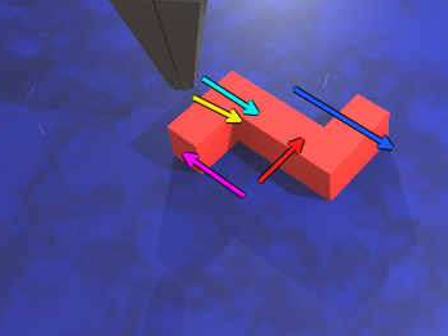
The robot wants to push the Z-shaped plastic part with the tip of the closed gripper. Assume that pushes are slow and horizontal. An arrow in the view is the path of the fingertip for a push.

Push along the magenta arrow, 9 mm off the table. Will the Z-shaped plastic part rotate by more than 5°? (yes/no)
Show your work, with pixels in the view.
The push goes from (242, 195) to (185, 154).
In the view, it goes mostly left.
The center of mass is at (279, 134). Projected to the push's height, it's at (280, 141).
The push's line passes below the center of mass.
Pushing left, below the center of mass, turns it clockwise.
Answer: yes
